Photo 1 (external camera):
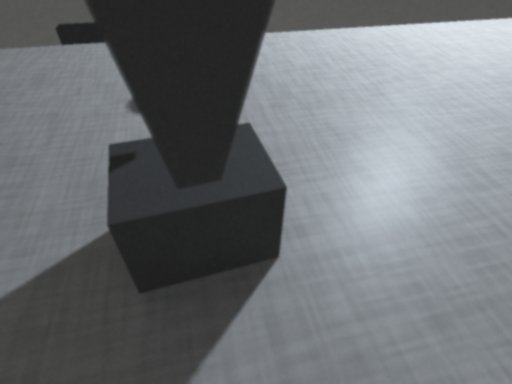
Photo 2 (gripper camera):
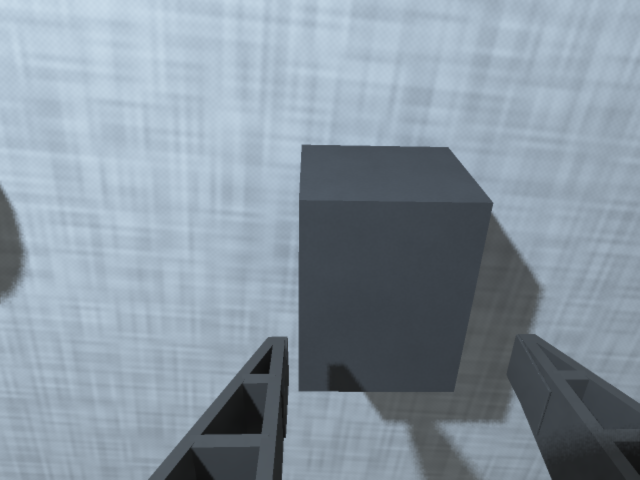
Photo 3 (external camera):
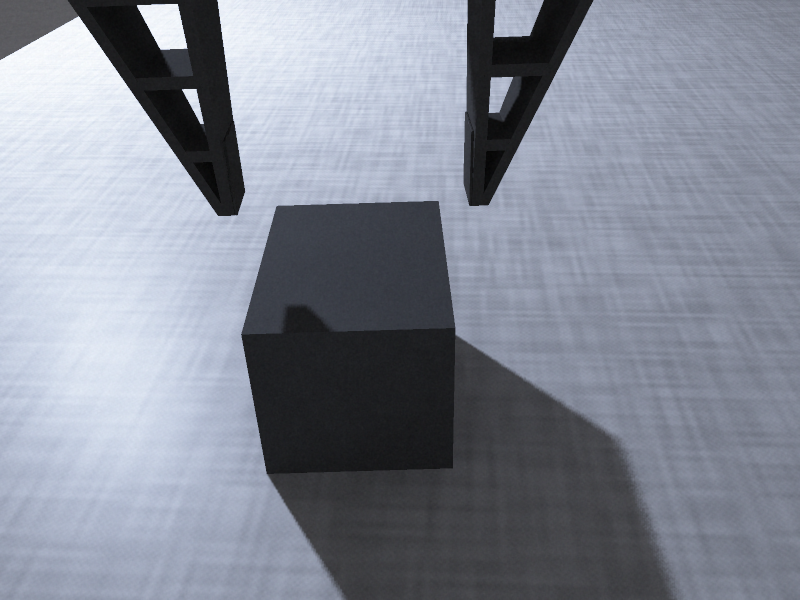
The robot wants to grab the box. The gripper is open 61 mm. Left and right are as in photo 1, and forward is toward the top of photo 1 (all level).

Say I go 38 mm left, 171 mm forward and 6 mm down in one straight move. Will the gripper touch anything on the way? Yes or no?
No
